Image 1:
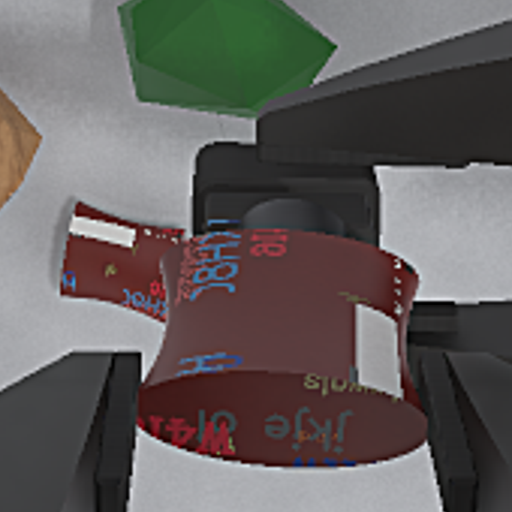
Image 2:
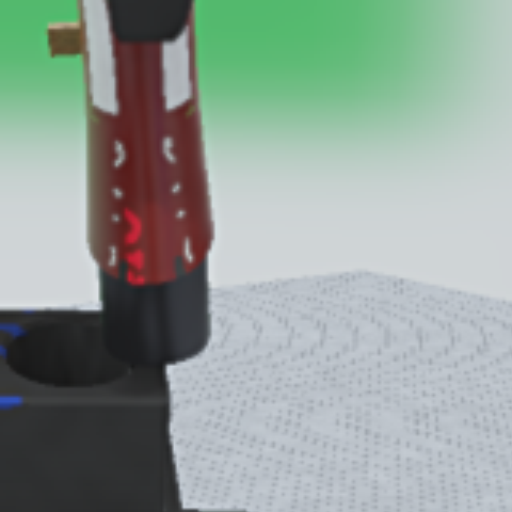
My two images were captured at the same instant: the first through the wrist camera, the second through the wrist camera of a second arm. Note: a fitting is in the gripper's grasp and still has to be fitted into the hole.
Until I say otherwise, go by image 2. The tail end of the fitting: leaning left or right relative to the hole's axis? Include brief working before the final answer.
Leading end at (157, 341)
20 mm back along its center line: (141, 85)
If it were straight, that would be at (169, 88)
The difference has a component of 28.1 px left
At about 13.68 px/mm, that's 28.1 / 13.68 = 2.1 mm
Its tail end leans asin(2.1 / 20) = 6° that way, so its leading end points right
Answer: Left
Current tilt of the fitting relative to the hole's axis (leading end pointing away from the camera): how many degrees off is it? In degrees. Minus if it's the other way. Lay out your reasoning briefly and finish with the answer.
Leading end at (157, 341)
20 mm back along its center line: (141, 85)
If it were straight, that would be at (169, 88)
The difference has a component of 3.8 px away from the camera
At about 3.61 px/mm, that's 3.8 / 3.61 = 1.1 mm
Its tail end leans asin(1.1 / 20) = 3° that way, so its leading end points toward the camera
Answer: -3
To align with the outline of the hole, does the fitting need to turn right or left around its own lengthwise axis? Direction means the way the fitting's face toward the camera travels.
Right
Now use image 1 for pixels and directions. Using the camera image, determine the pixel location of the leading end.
(292, 233)
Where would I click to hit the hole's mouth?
(288, 290)
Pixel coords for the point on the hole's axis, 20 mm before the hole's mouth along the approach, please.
(294, 371)
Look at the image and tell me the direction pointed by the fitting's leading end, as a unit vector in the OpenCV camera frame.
[0.02, -0.50, 0.87]
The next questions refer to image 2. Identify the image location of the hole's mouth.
(69, 350)
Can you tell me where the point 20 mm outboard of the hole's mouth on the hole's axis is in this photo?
(75, 99)
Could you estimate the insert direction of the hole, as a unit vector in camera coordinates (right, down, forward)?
[-0.02, 0.89, 0.46]
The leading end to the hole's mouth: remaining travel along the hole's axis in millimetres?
1.0 mm
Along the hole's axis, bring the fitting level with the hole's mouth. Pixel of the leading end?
(156, 353)
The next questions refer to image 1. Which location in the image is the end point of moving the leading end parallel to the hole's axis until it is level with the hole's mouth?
(292, 230)
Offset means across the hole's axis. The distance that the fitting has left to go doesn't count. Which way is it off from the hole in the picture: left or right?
Right
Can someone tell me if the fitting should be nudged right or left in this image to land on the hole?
It should be nudged left.
